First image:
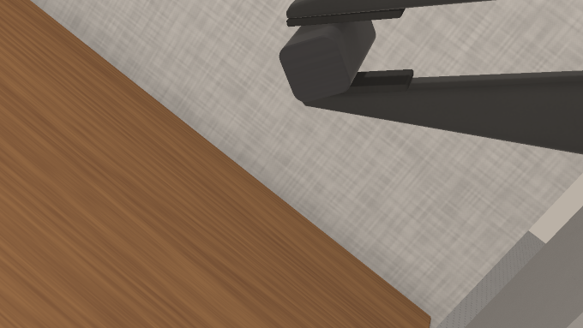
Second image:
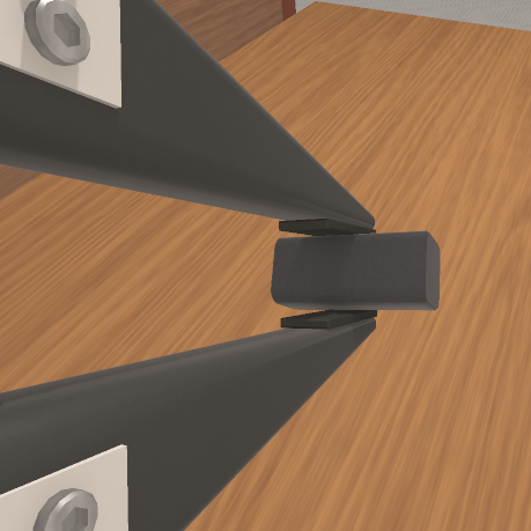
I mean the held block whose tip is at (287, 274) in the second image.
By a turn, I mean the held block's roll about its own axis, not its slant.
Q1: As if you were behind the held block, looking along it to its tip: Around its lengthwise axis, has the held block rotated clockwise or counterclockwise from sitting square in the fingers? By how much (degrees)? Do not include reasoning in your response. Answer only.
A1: 12.6° clockwise
